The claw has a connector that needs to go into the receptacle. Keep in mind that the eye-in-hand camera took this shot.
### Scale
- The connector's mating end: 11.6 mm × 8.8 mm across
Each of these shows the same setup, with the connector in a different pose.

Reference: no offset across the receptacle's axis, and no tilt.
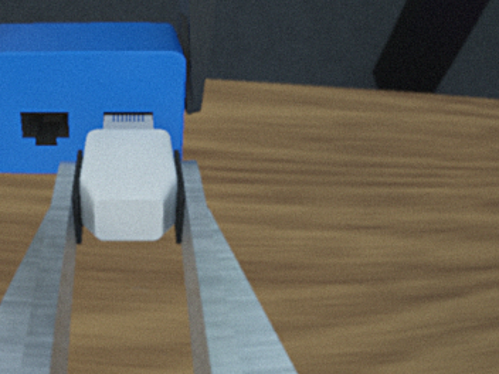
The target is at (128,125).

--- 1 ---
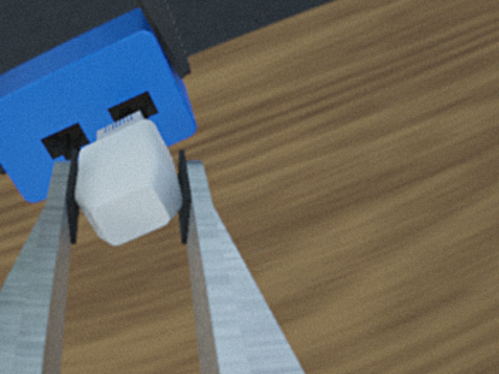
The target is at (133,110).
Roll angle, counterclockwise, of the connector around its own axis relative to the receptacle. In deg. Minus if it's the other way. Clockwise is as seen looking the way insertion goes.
0

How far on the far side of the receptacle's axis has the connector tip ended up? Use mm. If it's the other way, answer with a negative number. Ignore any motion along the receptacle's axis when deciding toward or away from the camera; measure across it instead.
0.3

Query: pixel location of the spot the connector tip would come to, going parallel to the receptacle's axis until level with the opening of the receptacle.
(124,112)

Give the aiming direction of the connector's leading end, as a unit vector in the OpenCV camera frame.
[-0.08, -0.34, 0.94]

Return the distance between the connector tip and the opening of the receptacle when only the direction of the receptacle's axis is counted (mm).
12.3 mm

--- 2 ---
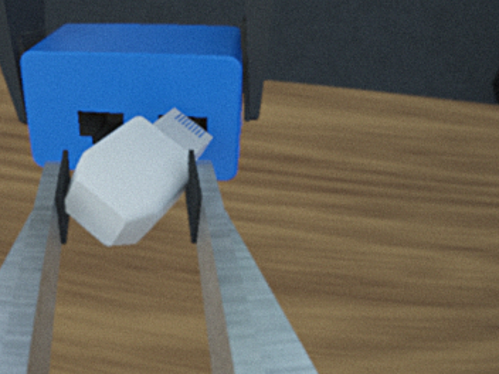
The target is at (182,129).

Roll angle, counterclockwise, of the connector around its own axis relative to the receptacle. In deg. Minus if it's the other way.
-29

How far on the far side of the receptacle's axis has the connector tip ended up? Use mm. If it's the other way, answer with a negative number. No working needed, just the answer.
-0.9

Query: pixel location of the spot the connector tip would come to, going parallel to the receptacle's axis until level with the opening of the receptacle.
(188,128)

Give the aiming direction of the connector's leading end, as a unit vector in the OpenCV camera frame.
[0.49, -0.35, 0.80]

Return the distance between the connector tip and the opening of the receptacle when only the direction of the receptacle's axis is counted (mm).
2.1 mm

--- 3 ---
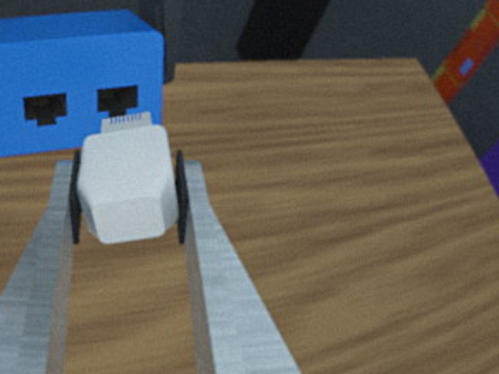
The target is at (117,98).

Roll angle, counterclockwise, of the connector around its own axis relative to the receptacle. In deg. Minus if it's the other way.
10

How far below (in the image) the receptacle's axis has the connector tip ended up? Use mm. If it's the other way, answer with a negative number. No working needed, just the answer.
-1.5

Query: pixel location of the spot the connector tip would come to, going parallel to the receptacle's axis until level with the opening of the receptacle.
(106,95)

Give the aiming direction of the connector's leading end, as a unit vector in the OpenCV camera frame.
[-0.04, -0.39, 0.92]

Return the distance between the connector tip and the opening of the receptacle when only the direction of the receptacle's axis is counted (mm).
22.1 mm

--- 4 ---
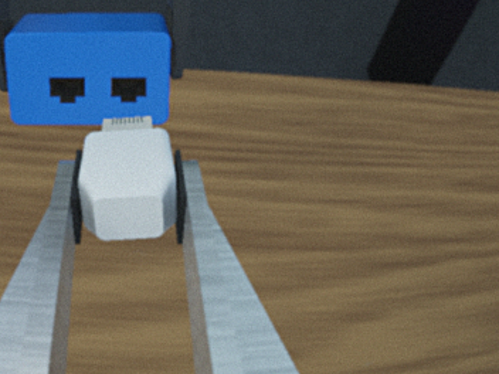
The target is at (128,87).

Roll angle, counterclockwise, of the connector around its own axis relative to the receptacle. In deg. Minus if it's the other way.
4

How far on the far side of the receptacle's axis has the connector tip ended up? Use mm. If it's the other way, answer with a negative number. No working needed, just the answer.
-6.9

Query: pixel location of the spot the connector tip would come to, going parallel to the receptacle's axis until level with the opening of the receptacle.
(128,67)

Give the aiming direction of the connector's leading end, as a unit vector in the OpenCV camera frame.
[-0.04, -0.36, 0.93]

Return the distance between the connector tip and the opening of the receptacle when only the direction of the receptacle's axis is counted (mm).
48.7 mm

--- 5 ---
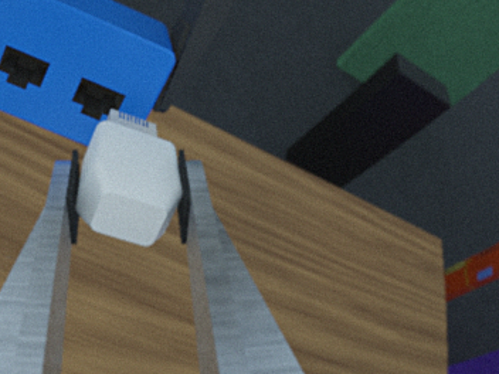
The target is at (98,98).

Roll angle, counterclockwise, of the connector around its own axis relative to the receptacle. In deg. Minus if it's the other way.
4

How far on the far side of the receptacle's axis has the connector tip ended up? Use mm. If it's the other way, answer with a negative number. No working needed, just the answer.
4.3

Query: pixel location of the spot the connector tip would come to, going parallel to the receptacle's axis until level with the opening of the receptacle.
(128,115)

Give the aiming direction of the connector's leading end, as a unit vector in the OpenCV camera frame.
[-0.04, -0.38, 0.92]

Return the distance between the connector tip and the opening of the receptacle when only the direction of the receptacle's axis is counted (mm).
7.5 mm

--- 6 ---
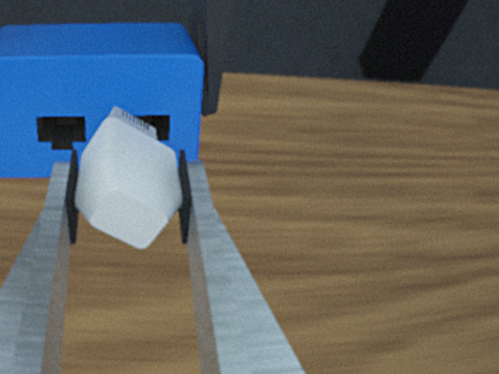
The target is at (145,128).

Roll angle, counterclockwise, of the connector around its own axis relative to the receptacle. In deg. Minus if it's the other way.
-32

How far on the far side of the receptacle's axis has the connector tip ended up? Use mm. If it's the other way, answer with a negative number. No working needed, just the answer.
-1.0

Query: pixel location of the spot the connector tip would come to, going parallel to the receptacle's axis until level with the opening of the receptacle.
(128,126)

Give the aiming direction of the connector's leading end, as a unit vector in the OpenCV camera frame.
[-0.04, -0.39, 0.92]

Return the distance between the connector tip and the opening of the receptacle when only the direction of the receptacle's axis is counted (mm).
0.4 mm
